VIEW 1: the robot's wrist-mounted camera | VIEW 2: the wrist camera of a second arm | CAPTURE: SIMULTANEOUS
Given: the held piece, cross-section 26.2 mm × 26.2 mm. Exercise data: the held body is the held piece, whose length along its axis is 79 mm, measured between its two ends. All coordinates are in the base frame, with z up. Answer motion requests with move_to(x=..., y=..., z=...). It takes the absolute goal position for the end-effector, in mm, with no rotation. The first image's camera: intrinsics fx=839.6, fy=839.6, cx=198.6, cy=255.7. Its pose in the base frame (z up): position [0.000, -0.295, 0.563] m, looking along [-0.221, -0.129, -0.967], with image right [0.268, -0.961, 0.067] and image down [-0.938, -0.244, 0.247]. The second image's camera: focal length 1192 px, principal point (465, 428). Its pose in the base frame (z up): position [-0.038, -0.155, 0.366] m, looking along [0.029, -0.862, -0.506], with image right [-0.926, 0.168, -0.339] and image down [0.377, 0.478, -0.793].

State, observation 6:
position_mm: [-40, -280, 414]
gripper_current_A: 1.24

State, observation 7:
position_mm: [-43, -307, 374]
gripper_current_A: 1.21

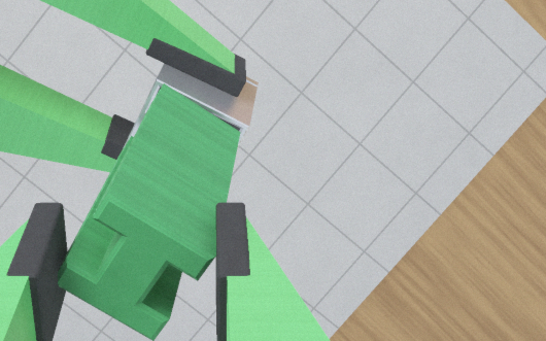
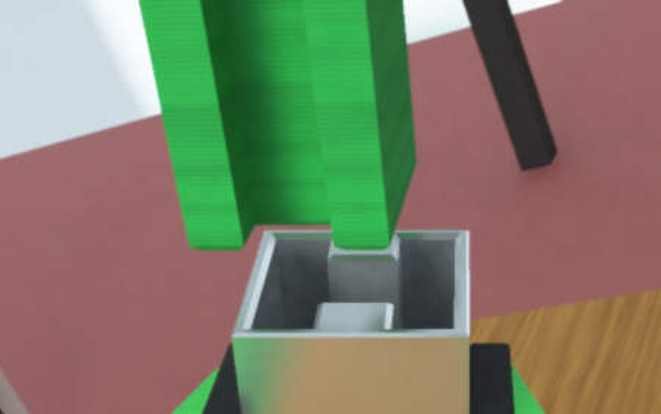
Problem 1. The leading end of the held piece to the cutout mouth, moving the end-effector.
move_to(x=-45, y=-309, z=362)

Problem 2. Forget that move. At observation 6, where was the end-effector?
[-40, -280, 414]

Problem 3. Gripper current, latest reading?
1.21 A

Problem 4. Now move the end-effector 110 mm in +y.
move_to(x=-43, y=-197, z=374)
